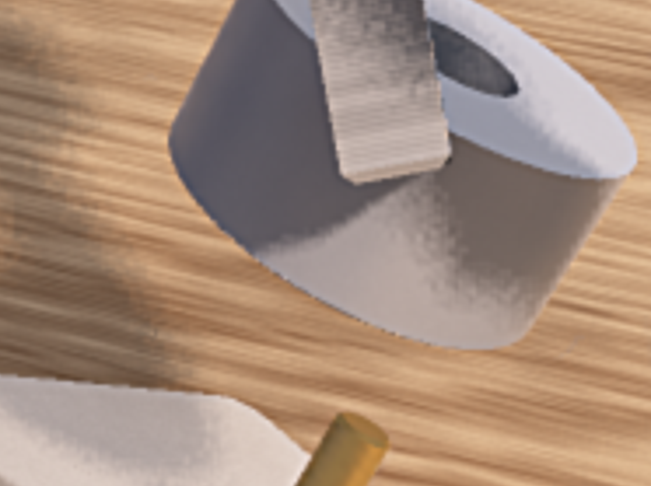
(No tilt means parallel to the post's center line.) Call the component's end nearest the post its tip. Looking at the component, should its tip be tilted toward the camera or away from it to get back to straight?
toward
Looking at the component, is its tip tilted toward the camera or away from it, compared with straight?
away
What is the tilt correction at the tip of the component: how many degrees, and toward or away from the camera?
11° toward the camera
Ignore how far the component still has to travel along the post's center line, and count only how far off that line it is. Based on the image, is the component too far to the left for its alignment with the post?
Yes
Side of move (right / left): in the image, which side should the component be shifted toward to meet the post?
Right
